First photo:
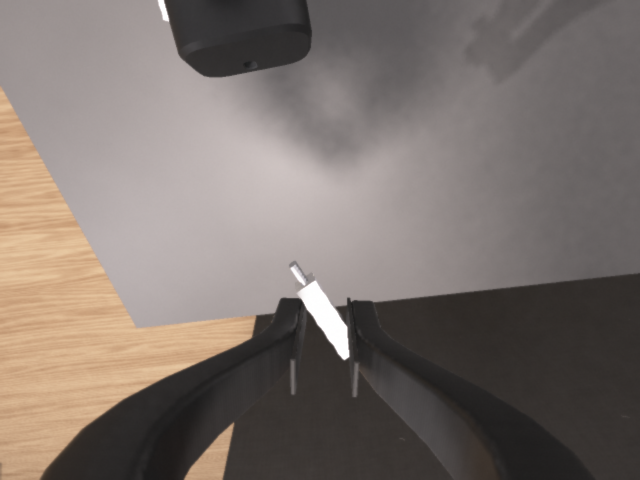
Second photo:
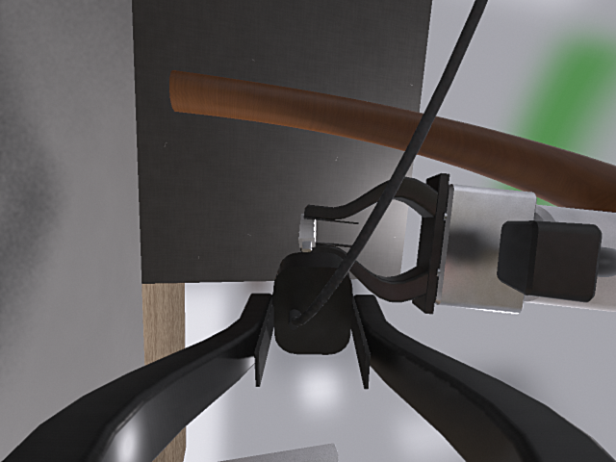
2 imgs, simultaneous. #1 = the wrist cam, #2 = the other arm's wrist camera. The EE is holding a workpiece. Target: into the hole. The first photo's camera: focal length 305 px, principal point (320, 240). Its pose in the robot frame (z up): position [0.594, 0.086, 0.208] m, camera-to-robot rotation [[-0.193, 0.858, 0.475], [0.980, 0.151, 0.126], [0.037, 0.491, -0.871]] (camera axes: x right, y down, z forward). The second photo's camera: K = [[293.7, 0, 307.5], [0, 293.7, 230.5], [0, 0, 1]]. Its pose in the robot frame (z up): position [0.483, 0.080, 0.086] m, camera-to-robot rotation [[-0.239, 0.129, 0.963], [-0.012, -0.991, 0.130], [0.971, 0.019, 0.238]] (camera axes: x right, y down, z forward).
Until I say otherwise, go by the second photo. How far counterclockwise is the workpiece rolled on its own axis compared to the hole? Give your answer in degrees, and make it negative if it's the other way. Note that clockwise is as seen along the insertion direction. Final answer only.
-5
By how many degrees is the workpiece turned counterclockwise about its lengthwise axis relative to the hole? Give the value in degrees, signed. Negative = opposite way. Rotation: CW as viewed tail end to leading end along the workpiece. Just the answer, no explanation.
-5
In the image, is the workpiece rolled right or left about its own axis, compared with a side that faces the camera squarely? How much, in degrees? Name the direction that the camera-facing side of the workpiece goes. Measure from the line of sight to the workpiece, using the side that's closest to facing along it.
left, 8°
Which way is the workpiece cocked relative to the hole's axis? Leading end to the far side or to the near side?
far side
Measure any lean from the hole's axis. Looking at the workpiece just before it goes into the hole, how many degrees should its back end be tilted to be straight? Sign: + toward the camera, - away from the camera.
-21°
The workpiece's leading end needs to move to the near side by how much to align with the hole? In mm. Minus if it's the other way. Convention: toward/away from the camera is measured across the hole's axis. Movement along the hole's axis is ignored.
+0.6
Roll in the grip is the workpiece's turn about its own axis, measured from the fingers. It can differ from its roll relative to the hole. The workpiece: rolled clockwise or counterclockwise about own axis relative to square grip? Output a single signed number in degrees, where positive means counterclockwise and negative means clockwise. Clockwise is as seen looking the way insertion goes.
-11
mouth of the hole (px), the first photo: (250, 65)
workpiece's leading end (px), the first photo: (292, 264)
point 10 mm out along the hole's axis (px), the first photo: (259, 103)
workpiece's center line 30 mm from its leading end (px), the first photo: (340, 333)
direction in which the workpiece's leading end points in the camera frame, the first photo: [-0.53, -0.82, -0.23]
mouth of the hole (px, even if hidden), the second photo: (297, 294)
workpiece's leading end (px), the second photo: (306, 250)
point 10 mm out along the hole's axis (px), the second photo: (298, 283)
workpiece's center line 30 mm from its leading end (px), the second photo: (308, 222)
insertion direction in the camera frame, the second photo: [-0.02, 0.24, -0.97]
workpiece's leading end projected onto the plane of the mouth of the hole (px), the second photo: (302, 296)
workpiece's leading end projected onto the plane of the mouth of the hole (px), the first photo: (246, 63)
